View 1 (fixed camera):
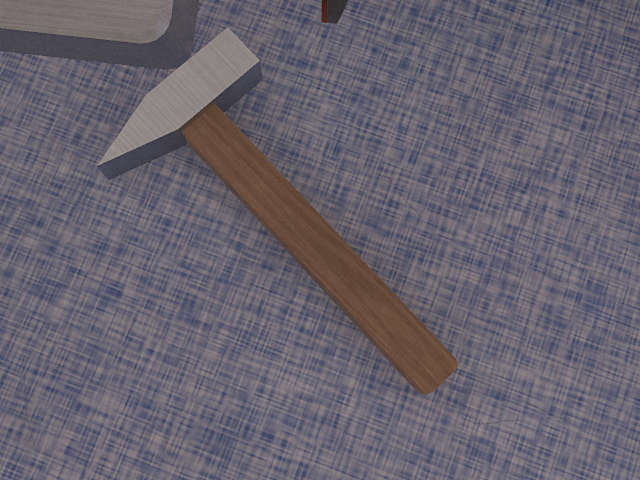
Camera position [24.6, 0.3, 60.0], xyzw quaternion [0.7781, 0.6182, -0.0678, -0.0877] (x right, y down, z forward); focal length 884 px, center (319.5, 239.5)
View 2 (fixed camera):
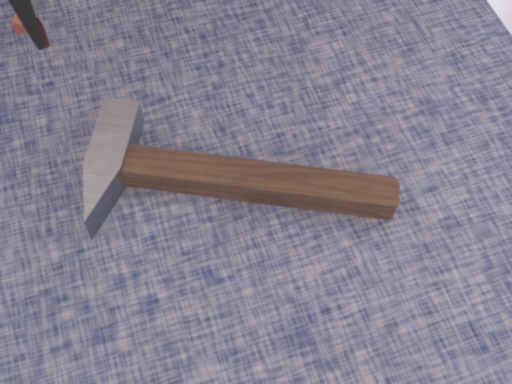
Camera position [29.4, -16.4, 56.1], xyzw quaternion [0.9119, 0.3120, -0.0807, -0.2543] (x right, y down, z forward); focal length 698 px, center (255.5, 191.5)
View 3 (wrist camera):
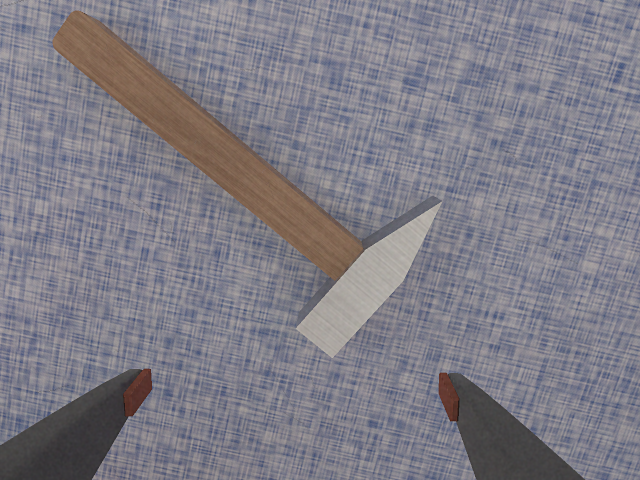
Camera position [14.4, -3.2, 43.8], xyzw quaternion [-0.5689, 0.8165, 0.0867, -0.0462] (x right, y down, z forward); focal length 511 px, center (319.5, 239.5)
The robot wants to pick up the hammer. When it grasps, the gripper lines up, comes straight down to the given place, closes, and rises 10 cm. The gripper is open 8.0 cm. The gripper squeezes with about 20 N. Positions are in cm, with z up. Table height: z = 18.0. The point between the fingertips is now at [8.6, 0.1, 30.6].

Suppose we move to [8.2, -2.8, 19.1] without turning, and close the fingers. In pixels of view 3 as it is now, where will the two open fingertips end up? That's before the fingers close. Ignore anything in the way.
[287, 261] and [448, 263]

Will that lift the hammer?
Yes
